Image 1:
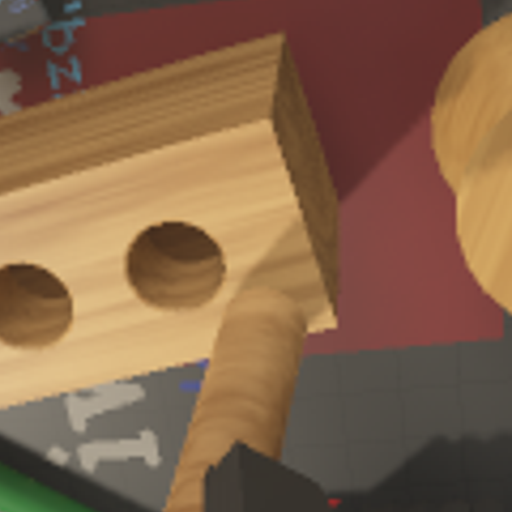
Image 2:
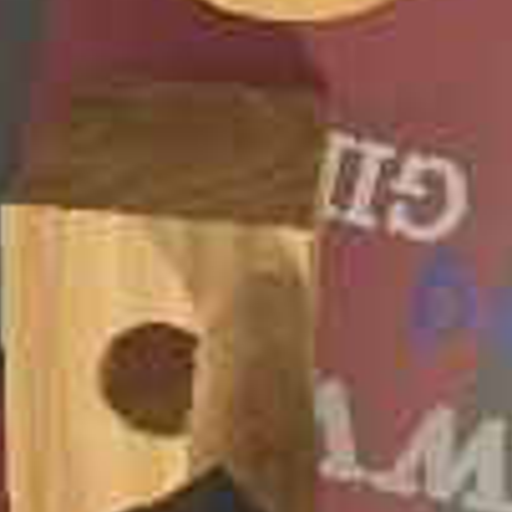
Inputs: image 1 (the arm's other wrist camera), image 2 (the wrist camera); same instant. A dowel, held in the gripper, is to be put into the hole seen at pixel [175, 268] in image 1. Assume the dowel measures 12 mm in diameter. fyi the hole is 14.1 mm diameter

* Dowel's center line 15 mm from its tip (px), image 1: (248, 388)
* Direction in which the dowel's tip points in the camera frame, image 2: [0.01, -0.49, 0.87]
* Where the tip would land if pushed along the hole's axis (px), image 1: (265, 313)
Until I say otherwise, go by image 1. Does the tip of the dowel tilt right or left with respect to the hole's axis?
Right
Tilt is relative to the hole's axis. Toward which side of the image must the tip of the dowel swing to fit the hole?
Left
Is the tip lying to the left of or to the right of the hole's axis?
Right
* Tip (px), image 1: (264, 323)
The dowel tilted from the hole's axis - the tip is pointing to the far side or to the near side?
Near side
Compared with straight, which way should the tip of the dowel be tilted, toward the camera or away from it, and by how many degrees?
Away from the camera, 7°
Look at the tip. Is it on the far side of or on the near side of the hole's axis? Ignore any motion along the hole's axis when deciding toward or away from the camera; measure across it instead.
Far side
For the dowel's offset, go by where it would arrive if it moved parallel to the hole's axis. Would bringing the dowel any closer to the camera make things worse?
No
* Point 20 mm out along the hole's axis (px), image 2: (130, 482)
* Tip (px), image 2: (256, 321)
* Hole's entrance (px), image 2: (161, 382)
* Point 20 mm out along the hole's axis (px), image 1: (156, 336)
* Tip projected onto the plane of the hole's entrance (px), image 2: (259, 307)
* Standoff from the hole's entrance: 3.2 mm
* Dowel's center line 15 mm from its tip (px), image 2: (254, 409)
